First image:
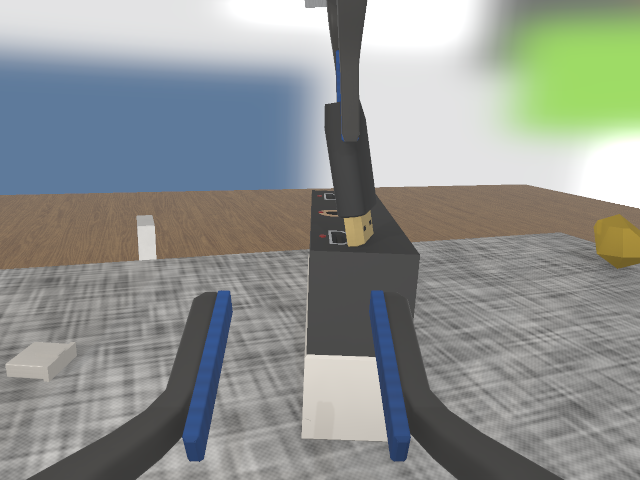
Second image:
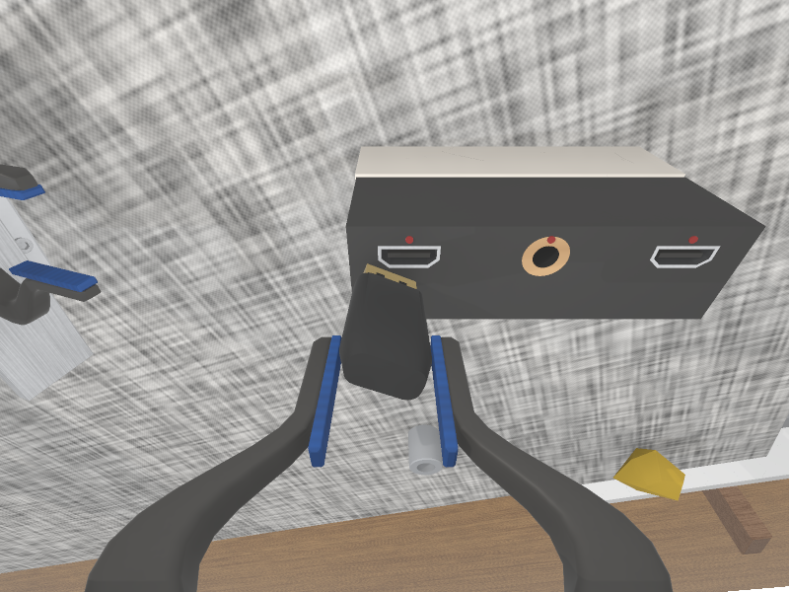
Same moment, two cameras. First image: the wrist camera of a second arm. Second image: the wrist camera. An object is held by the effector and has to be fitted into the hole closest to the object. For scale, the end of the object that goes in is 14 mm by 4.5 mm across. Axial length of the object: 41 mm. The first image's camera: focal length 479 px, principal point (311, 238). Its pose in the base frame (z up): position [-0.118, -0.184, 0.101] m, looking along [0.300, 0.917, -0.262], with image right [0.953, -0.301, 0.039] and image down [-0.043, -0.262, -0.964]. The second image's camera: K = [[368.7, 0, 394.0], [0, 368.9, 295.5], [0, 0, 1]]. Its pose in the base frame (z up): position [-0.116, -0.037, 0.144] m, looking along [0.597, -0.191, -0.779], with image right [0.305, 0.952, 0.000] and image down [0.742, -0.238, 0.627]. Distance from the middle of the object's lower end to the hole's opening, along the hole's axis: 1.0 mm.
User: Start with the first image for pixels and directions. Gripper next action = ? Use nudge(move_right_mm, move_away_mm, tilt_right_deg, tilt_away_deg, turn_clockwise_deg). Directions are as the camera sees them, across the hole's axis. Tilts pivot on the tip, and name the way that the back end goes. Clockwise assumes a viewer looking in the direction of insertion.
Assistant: nudge(-6.9, 4.7, 12, 1, -22)
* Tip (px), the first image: (362, 239)
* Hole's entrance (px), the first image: (339, 237)
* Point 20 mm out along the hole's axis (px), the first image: (343, 173)
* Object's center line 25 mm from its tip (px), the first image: (350, 156)
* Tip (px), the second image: (388, 279)
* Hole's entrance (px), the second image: (408, 257)
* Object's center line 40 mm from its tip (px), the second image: (385, 375)
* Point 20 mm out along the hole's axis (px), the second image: (411, 306)
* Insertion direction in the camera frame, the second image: [0.00, -0.63, 0.78]
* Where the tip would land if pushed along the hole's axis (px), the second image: (388, 277)
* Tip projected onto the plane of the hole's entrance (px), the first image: (361, 242)
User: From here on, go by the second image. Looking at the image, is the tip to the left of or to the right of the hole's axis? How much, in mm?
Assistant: Left, 5.5 mm
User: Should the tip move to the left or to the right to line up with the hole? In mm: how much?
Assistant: Right, 5.5 mm
